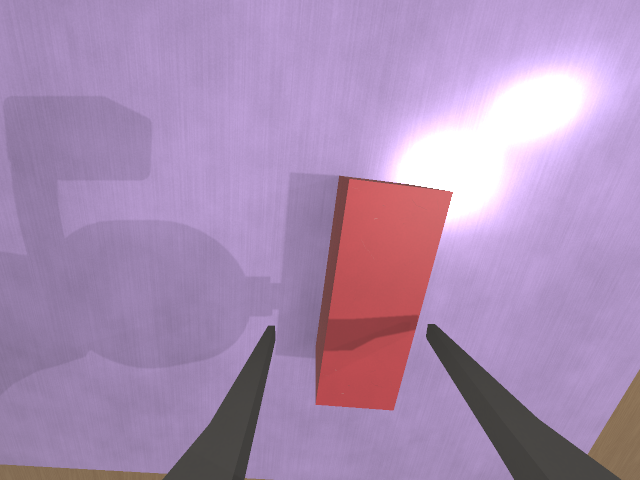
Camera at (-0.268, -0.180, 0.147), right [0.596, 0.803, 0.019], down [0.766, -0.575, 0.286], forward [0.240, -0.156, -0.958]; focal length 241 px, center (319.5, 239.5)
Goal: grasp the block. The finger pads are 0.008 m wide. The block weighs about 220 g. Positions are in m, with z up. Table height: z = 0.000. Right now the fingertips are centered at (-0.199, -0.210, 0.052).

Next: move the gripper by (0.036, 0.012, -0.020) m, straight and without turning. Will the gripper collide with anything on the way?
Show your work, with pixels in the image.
Path of the gripper's tip: (351, 330) to (399, 339)
Height above the table: 0.052 m to 0.031 m
After 0.032 m, a finger hits the block at (323, 356).
Answer: Yes.
